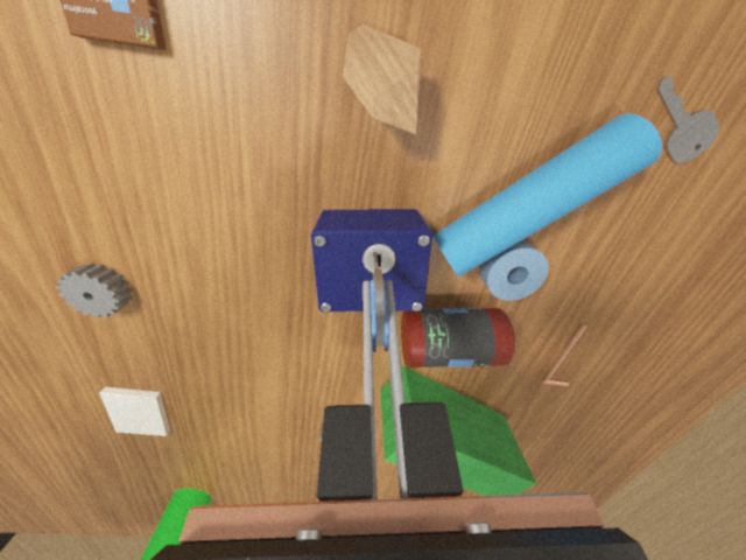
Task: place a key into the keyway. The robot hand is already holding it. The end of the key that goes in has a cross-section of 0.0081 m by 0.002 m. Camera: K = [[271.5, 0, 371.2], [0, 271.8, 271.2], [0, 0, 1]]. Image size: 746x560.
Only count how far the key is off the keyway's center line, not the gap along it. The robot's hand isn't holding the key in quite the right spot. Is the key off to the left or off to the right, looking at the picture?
It's off to the left.

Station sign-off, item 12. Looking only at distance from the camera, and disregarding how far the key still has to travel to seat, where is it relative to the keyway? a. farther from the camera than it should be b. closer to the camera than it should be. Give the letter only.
b

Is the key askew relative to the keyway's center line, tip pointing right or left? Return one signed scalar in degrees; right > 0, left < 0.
0
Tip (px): [374, 255]
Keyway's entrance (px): [379, 260]
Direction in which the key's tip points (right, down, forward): [-0.02, -0.48, 0.88]
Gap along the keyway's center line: 8.7 mm
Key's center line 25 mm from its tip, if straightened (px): [376, 278]
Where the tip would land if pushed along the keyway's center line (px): [374, 249]
